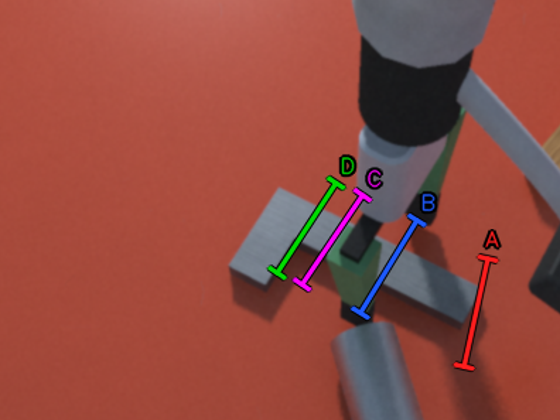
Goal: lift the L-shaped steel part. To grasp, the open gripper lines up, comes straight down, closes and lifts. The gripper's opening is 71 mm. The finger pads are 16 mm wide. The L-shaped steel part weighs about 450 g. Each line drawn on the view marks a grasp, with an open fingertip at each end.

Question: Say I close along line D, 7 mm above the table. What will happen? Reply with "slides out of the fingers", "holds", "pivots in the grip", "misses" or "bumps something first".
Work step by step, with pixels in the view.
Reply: Open fingertips: (277, 272) and (336, 183)
Way in: a finger hits the L-shaped steel part at (263, 264).
Answer: bumps something first
